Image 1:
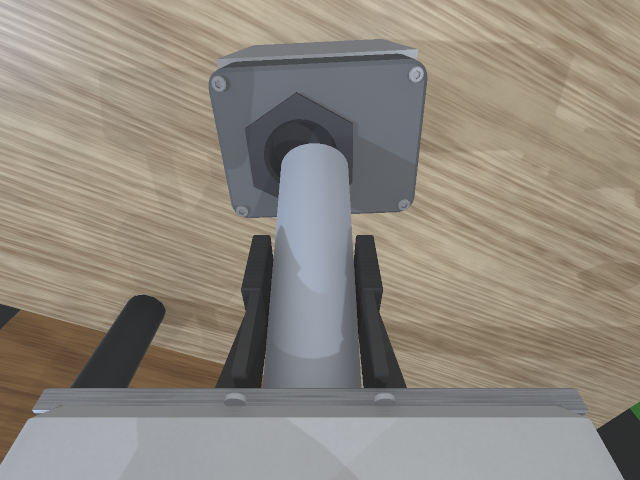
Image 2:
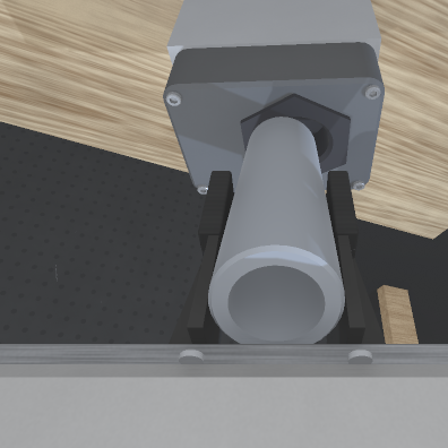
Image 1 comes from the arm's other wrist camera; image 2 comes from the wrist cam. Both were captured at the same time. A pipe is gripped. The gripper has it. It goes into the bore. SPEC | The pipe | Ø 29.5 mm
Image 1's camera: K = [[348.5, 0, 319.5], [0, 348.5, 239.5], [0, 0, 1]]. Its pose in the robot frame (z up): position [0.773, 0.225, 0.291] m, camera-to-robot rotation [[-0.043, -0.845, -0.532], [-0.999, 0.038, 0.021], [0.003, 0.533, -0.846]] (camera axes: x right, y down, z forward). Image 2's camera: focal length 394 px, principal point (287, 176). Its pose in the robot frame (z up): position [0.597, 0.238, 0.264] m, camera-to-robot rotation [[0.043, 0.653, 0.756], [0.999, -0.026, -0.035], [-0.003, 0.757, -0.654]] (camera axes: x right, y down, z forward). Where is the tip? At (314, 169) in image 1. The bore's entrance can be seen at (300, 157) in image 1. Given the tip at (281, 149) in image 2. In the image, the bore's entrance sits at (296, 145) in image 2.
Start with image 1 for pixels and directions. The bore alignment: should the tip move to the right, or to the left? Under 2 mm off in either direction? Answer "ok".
Left
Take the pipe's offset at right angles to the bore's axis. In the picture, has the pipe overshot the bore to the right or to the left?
It has overshot to the right.
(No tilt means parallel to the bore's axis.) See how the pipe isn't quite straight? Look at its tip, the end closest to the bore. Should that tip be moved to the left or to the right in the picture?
Right
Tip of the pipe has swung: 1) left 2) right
1
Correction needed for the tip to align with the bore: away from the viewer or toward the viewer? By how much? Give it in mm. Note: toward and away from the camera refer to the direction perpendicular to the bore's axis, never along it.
3 mm toward
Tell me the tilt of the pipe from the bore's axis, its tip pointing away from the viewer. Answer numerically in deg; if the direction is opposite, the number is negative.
-25
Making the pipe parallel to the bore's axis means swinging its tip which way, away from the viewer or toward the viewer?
Away
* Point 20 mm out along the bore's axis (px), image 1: (298, 173)
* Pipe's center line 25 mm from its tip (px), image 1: (314, 214)
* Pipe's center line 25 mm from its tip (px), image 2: (281, 173)
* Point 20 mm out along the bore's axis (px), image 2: (296, 178)
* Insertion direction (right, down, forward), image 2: [0.00, -0.76, 0.65]
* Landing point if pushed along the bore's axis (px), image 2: (282, 139)
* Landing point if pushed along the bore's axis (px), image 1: (314, 164)
